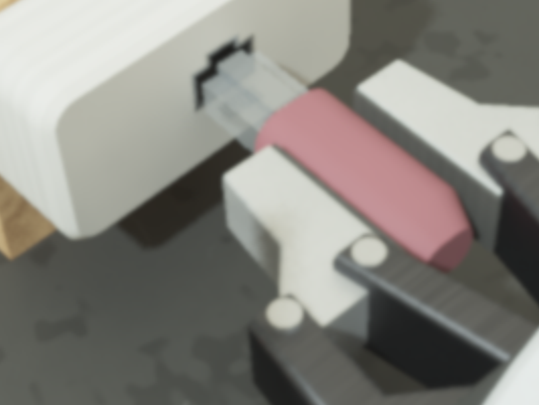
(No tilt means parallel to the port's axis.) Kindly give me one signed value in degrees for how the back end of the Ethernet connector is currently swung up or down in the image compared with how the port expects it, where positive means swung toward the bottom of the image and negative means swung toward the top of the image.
+2.2°
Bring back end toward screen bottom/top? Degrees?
Toward screen top, 2.2°
